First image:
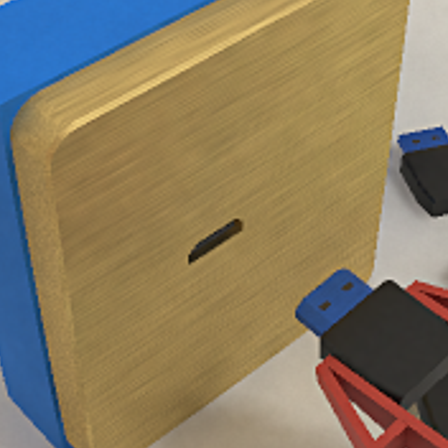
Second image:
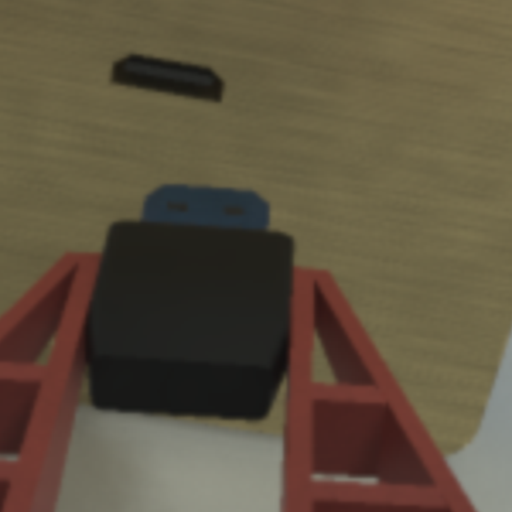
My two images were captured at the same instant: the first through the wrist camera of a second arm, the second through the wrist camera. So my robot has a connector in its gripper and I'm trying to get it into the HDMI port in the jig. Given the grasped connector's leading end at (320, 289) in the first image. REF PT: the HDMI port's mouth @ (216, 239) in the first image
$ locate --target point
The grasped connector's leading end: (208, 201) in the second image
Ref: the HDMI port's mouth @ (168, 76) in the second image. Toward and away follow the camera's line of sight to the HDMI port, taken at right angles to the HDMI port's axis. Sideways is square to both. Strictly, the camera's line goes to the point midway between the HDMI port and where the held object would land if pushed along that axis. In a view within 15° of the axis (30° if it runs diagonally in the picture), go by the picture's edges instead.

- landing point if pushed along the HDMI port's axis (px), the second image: (222, 98)
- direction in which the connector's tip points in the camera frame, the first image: [-0.71, -0.47, 0.52]
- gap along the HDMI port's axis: 22 mm
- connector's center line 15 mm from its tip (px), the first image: (377, 335)
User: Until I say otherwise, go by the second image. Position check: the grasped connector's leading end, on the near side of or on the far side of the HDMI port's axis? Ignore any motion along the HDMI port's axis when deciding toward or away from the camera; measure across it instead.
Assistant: far side
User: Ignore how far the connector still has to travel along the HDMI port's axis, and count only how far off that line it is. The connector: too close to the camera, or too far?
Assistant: Too far
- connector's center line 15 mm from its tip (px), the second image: (195, 290)
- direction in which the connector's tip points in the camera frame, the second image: [0.00, -0.43, 0.90]
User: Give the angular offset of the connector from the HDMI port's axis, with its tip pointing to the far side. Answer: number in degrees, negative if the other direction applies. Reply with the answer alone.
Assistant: -1
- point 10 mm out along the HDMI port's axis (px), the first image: (250, 267)
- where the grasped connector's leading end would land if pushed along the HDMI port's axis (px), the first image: (243, 227)
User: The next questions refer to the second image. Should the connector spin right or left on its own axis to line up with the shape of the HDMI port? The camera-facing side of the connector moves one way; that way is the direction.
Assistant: right
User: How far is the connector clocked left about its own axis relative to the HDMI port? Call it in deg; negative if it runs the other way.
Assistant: 7
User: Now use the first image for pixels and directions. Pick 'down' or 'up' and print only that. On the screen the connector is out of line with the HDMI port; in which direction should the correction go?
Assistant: down
